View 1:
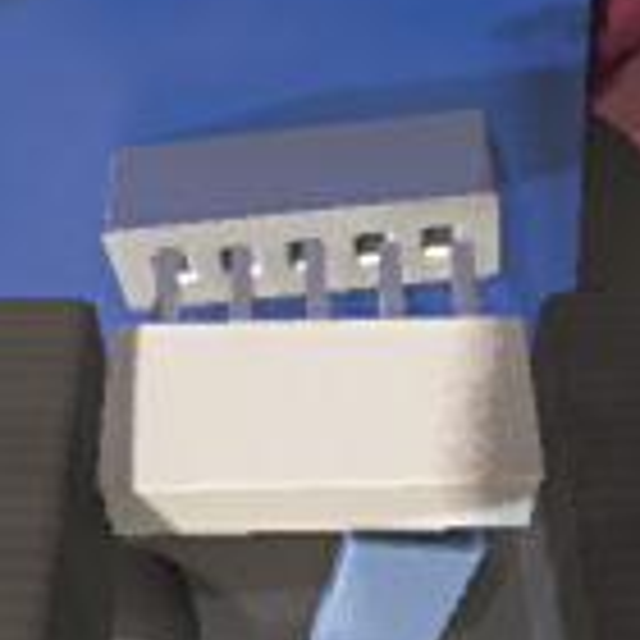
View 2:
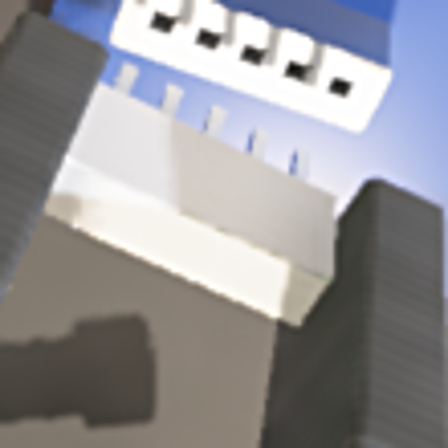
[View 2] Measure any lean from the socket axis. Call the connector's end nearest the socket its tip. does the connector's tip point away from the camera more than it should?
yes
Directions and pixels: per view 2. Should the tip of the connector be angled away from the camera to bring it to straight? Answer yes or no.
no
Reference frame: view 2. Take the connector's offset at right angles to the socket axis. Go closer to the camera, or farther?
Closer.
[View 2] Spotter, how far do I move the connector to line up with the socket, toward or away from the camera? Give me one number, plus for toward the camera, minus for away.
+4.7 mm
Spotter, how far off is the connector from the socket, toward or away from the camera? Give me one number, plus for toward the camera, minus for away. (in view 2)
-4.7 mm
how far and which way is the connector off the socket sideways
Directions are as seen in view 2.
2.2 mm left
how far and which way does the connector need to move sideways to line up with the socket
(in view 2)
2.2 mm right
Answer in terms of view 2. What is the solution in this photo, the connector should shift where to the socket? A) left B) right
B
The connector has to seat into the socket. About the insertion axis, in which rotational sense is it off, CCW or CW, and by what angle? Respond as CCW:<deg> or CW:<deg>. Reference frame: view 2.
CW:7
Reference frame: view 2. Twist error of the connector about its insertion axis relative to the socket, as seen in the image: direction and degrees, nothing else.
clockwise 7°
